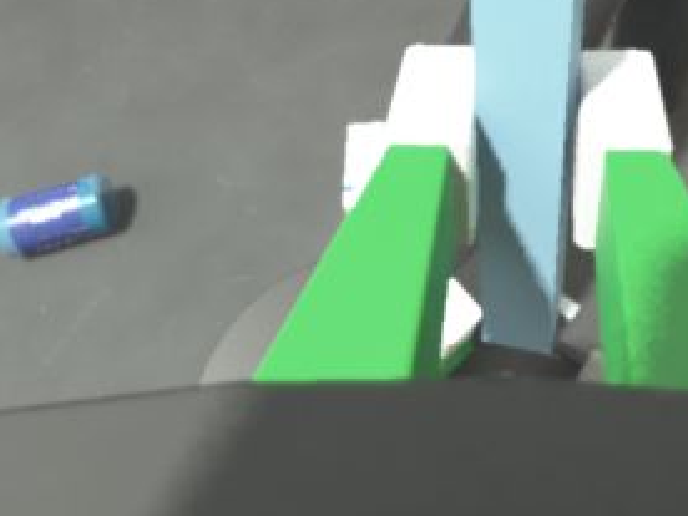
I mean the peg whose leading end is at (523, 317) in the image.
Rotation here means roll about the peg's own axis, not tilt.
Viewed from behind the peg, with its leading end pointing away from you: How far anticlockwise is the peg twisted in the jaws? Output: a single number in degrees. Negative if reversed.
-11
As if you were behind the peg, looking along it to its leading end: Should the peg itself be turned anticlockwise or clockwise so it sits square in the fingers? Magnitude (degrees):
anticlockwise, 11 degrees
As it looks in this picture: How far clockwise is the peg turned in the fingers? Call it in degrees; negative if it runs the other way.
11
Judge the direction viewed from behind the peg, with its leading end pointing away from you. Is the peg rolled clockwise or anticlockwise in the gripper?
clockwise
